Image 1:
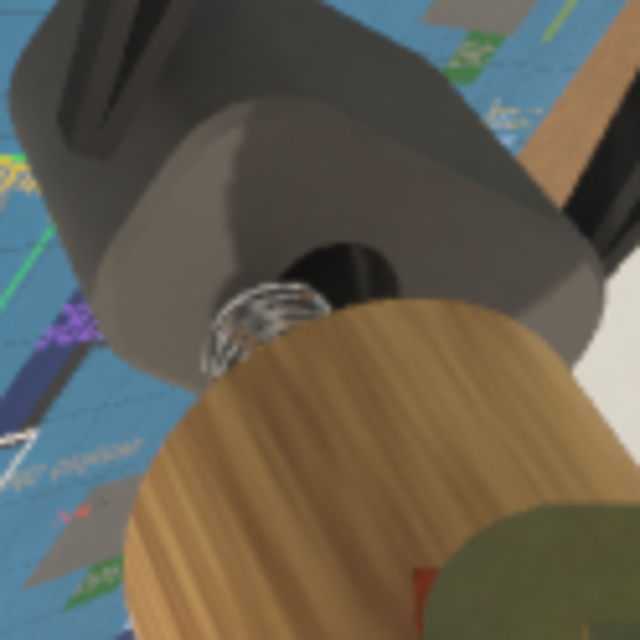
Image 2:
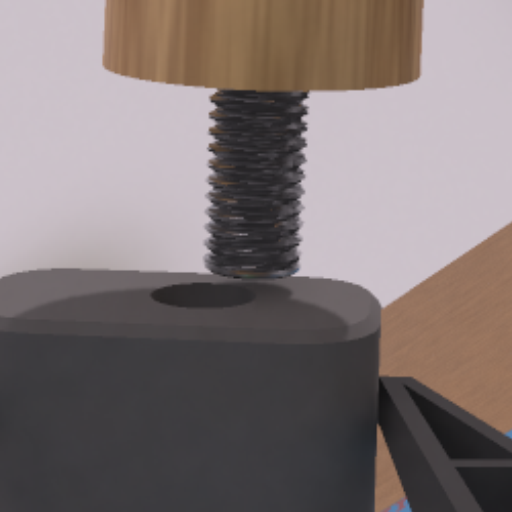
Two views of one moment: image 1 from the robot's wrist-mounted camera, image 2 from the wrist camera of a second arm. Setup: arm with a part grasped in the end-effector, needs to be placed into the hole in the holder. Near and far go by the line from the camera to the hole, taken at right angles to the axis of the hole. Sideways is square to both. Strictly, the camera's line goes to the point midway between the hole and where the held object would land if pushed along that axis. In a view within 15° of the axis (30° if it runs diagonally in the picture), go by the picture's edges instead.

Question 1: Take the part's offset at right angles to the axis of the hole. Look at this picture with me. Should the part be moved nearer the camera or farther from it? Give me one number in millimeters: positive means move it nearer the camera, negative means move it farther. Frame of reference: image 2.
+2.9 mm

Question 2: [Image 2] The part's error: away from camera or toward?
Away from the camera.

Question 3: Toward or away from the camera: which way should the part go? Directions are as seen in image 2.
Toward the camera

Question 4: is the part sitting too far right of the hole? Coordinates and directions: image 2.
yes

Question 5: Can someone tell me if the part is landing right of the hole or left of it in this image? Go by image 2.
It's landing right of it.

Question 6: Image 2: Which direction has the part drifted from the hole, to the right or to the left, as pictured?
It has drifted to the right.

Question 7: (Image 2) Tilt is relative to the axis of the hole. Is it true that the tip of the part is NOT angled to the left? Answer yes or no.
no
